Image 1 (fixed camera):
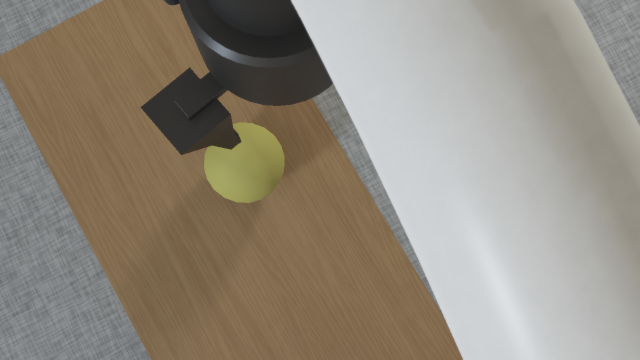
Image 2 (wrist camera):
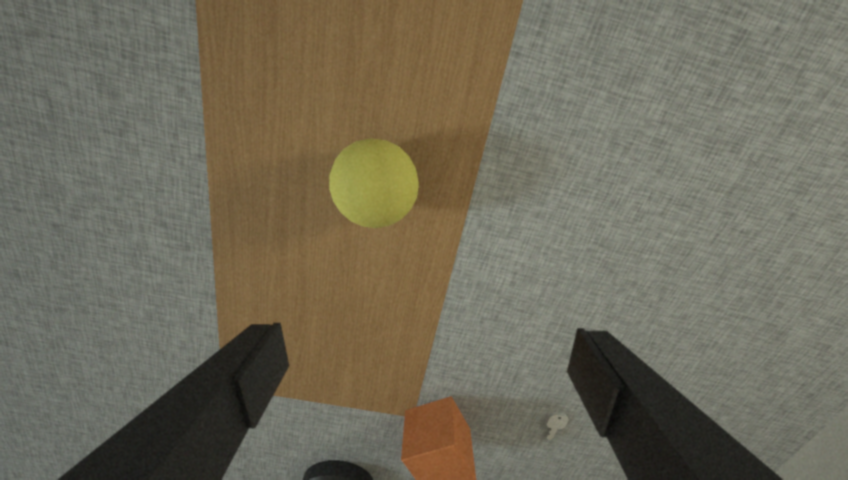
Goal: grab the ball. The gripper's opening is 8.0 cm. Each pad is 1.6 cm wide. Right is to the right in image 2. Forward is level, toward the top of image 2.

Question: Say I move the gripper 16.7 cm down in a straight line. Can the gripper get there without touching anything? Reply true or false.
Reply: false
